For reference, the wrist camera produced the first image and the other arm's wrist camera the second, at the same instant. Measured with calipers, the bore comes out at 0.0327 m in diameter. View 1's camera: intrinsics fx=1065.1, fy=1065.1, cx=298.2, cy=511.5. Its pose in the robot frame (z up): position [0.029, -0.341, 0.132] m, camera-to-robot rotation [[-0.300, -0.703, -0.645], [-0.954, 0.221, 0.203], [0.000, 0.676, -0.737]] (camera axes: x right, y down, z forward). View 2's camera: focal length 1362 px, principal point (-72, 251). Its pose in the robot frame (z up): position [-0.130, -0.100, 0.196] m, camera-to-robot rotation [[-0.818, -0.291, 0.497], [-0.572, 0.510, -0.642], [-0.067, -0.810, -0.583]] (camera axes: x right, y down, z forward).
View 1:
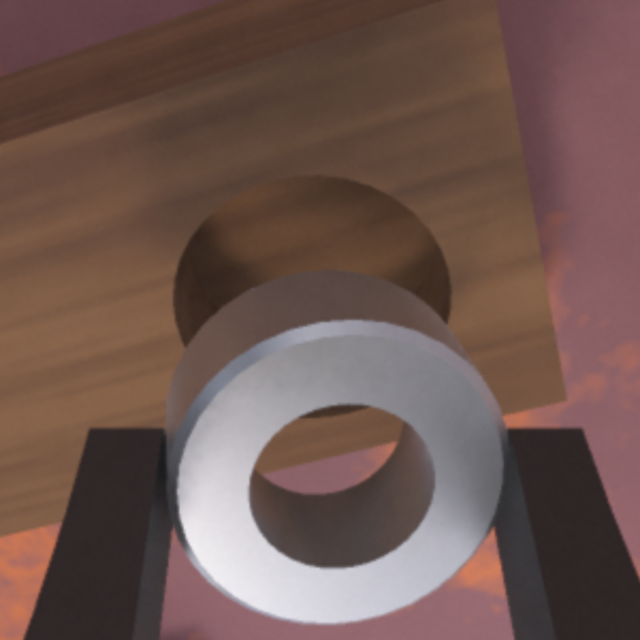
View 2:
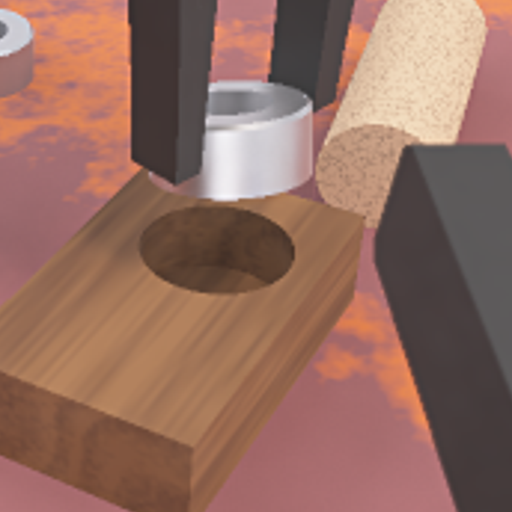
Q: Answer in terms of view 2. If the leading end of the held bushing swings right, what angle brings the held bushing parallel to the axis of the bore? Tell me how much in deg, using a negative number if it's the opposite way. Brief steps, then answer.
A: Leading end at (230, 171)
10 mm back along its center line: (229, 124)
If it were straight, that would be at (233, 129)
The difference has a component of 4.1 px left
At about 5.1 px/mm, that's 4.1 / 5.1 = 0.8 mm
Its back end leans asin(0.8 / 10) = 5° that way, so its leading end points right
Answer: -5

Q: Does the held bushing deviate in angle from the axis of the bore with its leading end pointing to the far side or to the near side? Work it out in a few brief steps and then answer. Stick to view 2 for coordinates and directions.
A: Leading end at (230, 171)
10 mm back along its center line: (229, 124)
If it were straight, that would be at (233, 129)
The difference has a component of 5.6 px to the far side
At about 2.54 px/mm, that's 5.6 / 2.54 = 2.2 mm
Its back end leans asin(2.2 / 10) = 13° that way, so its leading end points to the near side
Answer: near side

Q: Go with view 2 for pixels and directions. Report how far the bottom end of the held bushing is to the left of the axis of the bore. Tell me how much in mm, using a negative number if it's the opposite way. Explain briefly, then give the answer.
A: Leading end at (230, 171), bore at (216, 247)
Gap along the axis ≈ 19.8 mm
Pushed straight in, it lands at (224, 249)
Its miss has a component of 8.2 px right
Scale that way ≈ 4.81 px/mm
Offset = 8.2 / 4.81 = 1.7 mm
Answer: -1.7
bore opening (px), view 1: (312, 307)
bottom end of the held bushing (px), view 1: (321, 421)
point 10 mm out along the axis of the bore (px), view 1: (312, 355)
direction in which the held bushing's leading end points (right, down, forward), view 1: [-0.12, -0.51, 0.85]
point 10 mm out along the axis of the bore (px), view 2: (218, 209)
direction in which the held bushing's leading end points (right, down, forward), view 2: [0.10, 0.92, 0.38]
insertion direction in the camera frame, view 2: [0.07, 0.81, 0.58]
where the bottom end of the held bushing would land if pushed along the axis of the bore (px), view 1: (318, 318)

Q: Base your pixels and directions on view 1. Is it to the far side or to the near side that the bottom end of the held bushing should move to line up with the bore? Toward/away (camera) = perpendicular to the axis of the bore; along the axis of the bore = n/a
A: near side

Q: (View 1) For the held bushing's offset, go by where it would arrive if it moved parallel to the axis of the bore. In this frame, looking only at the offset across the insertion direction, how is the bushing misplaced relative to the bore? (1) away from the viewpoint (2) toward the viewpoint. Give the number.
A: 1
